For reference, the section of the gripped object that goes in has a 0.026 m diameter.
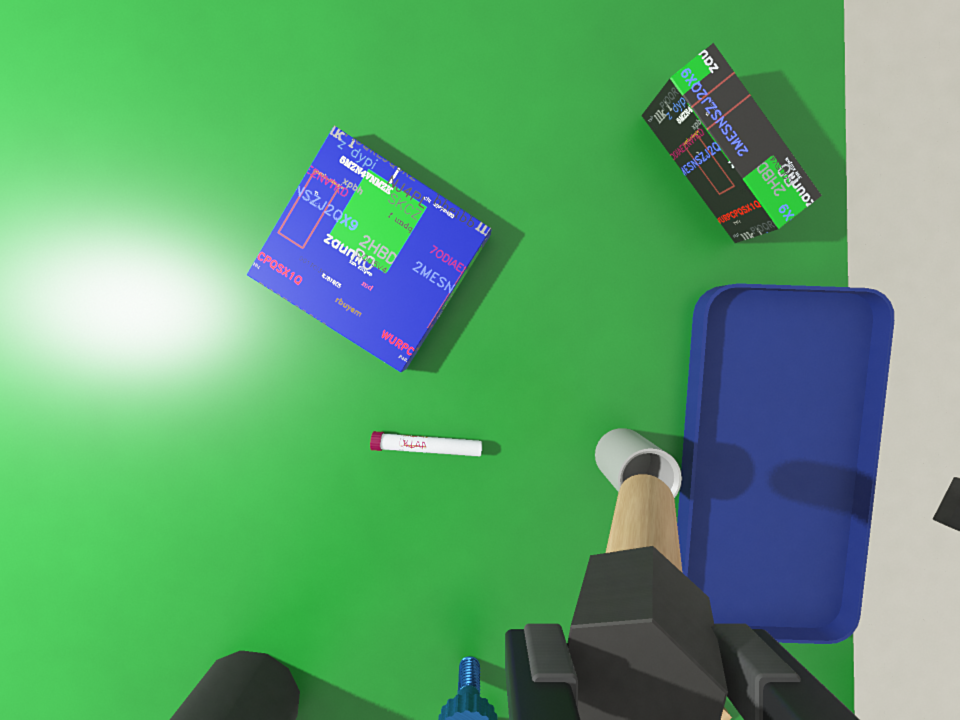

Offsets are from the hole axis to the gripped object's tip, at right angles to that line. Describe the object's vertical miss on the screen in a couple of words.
Too far up

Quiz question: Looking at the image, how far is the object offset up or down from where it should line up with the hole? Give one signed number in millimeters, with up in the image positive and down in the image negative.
+5.4 mm

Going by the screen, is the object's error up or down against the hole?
The error is up on the screen.

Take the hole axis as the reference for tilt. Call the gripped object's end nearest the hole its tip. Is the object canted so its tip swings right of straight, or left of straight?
Right

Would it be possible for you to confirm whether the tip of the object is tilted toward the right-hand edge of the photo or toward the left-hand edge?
It is tilted toward the right-hand edge.

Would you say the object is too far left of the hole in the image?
Yes

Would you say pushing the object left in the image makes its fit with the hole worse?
Yes

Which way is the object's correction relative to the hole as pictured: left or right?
Right
